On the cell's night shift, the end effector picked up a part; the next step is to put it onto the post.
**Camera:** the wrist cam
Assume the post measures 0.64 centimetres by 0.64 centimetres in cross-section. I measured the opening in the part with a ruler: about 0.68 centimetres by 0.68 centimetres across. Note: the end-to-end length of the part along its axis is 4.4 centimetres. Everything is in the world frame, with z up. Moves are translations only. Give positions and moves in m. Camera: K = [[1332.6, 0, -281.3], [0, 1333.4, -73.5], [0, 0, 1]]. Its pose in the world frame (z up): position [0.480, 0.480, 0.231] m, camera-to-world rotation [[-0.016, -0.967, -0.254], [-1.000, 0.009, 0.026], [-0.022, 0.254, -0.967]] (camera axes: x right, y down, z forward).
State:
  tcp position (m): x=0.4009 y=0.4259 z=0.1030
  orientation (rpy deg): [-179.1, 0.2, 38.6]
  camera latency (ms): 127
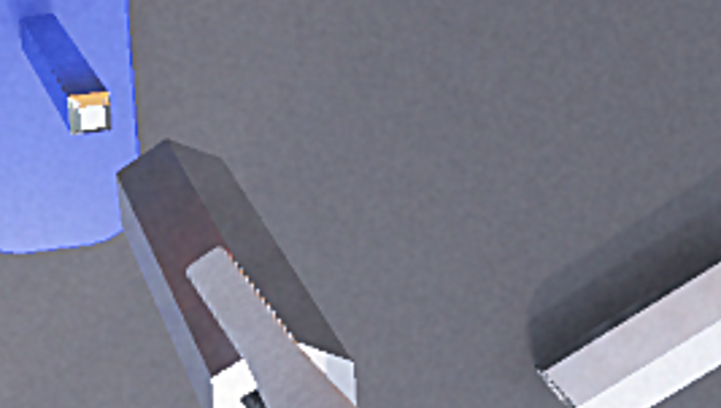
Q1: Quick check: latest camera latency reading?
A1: 127 ms
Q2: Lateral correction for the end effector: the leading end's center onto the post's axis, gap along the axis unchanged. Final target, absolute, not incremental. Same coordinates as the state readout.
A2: x=0.4003 y=0.4296 z=0.1030
